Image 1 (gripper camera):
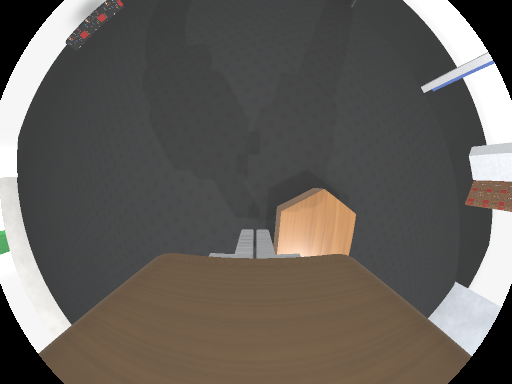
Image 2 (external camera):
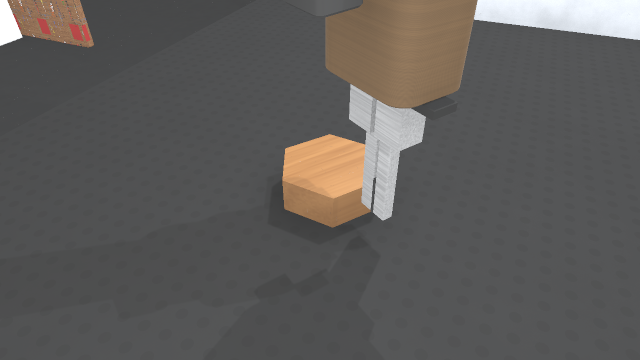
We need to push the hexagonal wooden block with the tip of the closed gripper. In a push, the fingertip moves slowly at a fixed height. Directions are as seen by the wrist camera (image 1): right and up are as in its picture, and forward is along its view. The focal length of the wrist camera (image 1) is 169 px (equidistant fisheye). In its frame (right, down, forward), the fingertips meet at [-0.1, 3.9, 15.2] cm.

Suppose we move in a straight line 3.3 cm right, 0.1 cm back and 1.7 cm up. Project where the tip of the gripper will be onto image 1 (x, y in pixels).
[291, 215]

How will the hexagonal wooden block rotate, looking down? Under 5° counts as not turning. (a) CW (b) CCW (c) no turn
a
